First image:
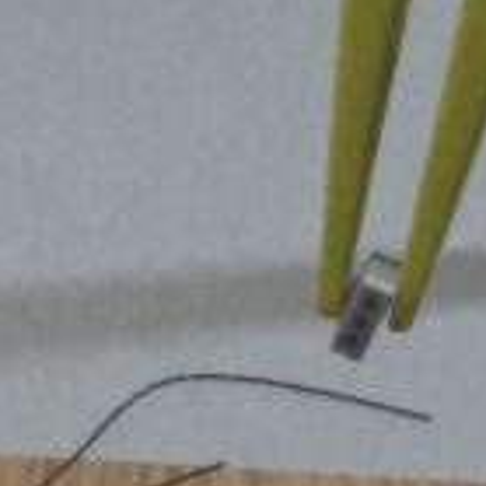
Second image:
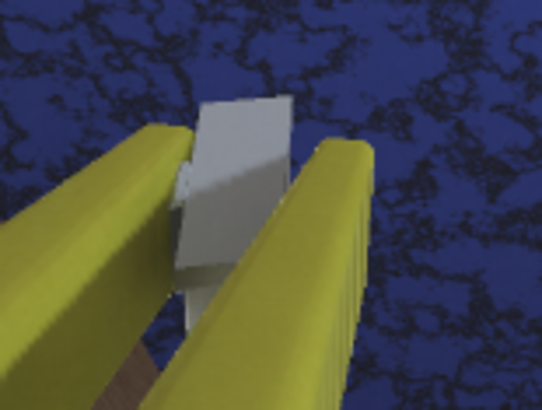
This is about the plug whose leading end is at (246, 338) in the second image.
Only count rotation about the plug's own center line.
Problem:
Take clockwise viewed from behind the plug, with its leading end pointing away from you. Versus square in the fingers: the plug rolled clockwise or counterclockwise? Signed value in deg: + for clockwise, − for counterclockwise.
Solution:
-14.1
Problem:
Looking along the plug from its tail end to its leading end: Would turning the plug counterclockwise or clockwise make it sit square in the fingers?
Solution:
clockwise
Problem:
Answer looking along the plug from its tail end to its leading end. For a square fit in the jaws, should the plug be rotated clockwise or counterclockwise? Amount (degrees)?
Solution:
clockwise, 14.1 degrees
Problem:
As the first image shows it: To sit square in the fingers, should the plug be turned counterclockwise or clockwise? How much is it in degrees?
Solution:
counterclockwise, 14.1 degrees
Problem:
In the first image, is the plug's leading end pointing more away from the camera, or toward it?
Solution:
toward
